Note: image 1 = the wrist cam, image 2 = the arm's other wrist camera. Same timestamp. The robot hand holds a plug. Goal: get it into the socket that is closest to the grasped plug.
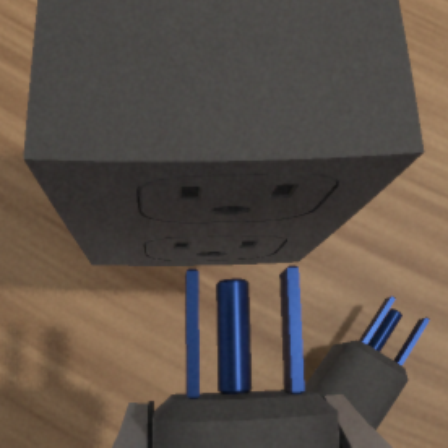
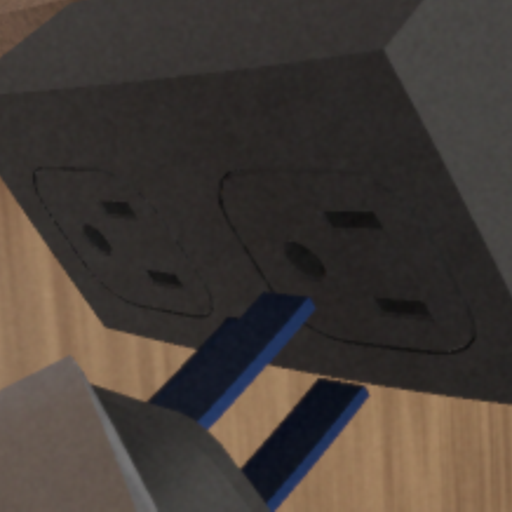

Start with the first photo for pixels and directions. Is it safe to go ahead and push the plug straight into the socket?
Yes. It's lined up and straight, so push it straight in.
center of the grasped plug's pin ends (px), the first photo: (236, 275)
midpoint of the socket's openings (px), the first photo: (233, 201)
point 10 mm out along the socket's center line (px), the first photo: (236, 270)
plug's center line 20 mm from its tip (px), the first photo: (239, 417)
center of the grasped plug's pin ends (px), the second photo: (283, 336)
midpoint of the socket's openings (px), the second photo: (340, 264)
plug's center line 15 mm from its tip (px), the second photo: (186, 443)
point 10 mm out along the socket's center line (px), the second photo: (285, 331)
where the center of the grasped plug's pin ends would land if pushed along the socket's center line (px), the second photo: (342, 265)
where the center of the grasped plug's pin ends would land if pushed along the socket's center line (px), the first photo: (234, 201)
